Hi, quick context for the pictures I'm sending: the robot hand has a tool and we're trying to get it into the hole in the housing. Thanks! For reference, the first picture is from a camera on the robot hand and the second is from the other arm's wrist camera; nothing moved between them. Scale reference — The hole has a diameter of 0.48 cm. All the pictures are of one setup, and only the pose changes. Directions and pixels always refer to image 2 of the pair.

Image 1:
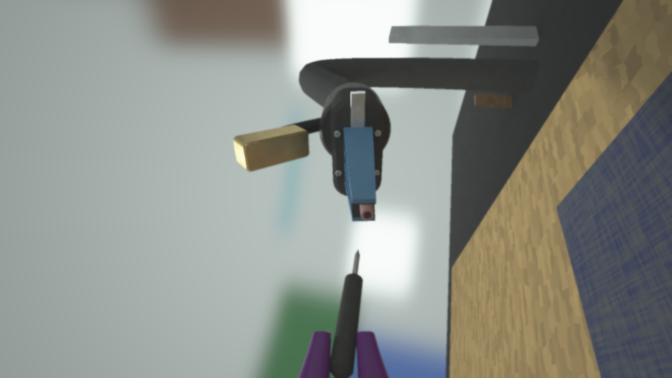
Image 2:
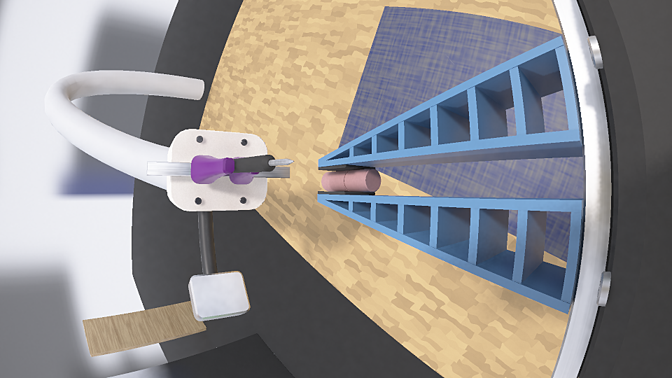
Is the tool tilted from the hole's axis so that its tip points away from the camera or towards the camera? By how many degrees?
Away, 8°
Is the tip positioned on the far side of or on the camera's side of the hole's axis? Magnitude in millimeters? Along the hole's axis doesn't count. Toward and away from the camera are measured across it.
Camera's side, 4.6 mm
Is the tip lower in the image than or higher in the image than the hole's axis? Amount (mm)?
Higher, 9.4 mm
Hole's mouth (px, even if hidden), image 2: (328, 181)

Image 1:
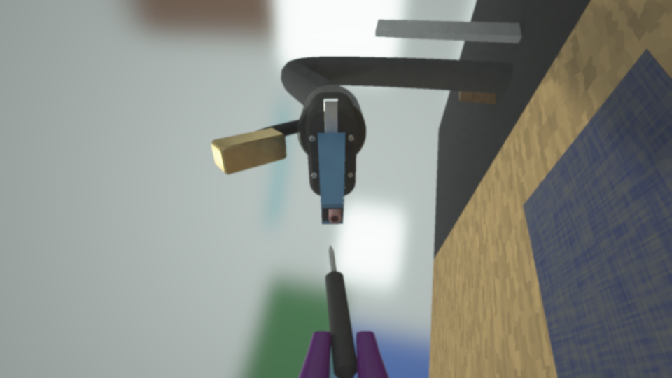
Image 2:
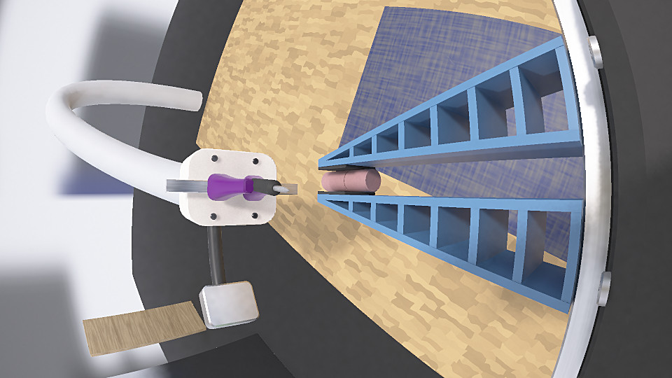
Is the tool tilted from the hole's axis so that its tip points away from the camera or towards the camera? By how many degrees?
Towards, 5°
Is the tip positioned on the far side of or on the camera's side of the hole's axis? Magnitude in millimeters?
Camera's side, 2.8 mm
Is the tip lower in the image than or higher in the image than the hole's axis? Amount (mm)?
Lower, 3.6 mm
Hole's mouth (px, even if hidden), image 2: (328, 181)

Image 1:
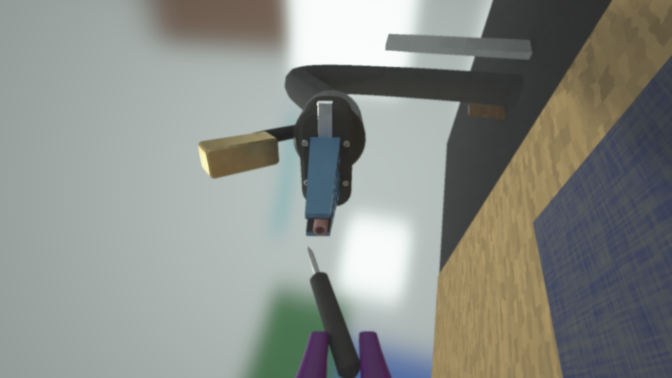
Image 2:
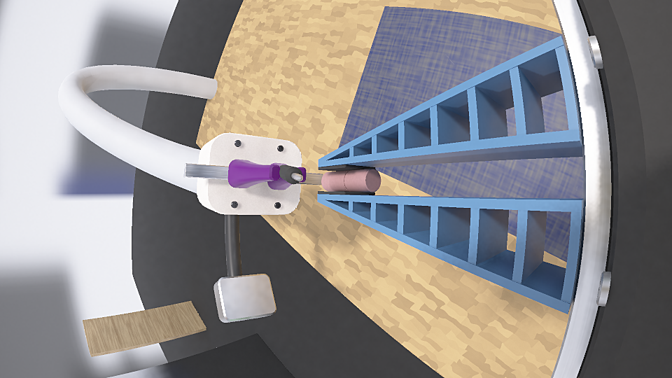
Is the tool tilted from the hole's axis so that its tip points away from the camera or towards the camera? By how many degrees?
Towards, 20°
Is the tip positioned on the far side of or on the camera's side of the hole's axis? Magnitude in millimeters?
Camera's side, 5.0 mm
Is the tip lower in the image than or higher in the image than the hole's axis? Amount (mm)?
Higher, 1.5 mm
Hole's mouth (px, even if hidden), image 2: (328, 181)

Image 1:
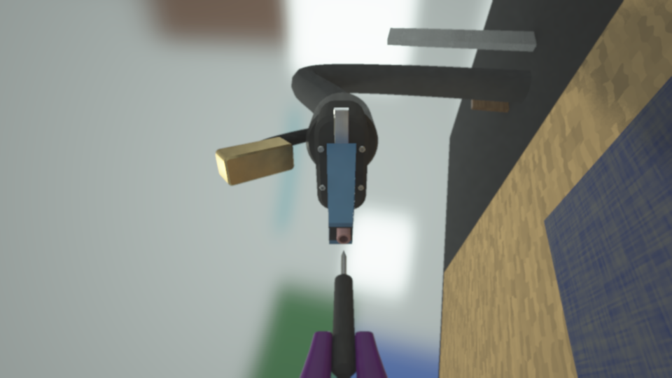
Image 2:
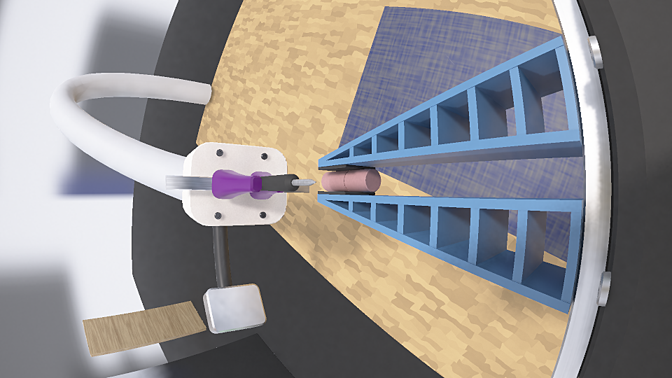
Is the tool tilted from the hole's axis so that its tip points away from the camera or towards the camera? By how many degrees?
0°
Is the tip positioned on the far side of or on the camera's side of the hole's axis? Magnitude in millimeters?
0.0 mm
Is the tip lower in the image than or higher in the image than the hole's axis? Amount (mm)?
0.0 mm
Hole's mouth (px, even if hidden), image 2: (328, 181)
